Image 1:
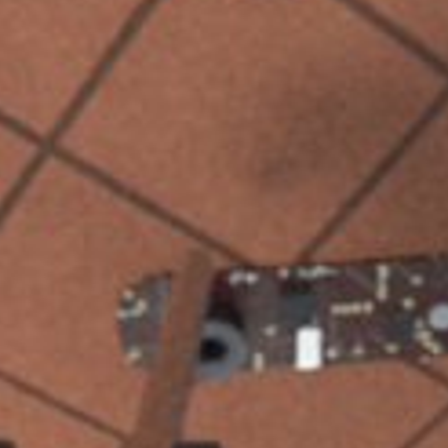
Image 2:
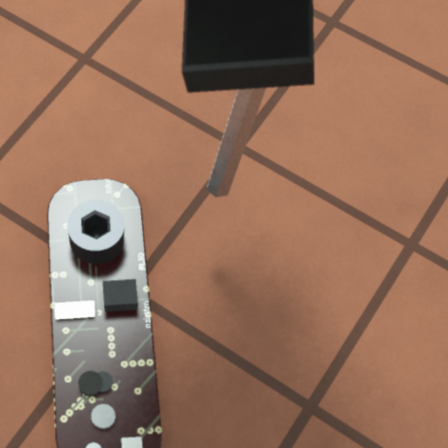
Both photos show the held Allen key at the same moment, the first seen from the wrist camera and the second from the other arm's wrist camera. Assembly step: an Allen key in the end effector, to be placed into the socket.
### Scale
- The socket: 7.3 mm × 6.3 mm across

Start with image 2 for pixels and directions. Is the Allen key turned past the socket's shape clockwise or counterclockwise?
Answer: clockwise
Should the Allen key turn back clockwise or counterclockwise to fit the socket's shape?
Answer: counterclockwise
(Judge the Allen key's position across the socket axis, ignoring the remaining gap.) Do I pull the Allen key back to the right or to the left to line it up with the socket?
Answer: left
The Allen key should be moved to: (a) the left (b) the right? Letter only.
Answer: a
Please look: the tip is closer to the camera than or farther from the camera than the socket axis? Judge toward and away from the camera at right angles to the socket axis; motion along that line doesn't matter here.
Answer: Farther
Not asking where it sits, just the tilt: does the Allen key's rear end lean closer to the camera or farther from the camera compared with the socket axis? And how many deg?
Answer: Farther, 7°
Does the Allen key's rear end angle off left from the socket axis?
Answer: No
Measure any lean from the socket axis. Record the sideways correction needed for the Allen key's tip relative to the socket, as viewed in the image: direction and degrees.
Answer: Right, 6°
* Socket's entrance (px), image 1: (209, 351)
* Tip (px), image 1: (196, 261)
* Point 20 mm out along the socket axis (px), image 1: (211, 419)
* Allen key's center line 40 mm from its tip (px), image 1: (166, 396)
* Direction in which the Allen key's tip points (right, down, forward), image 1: [0.12, -0.38, 0.92]
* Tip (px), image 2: (217, 188)
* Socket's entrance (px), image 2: (95, 224)
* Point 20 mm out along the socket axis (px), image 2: (93, 187)
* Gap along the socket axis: 14 mm
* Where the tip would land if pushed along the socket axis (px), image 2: (213, 214)
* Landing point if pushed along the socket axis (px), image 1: (195, 219)
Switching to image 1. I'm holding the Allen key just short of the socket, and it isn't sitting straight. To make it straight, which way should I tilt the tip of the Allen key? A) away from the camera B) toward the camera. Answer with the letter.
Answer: B
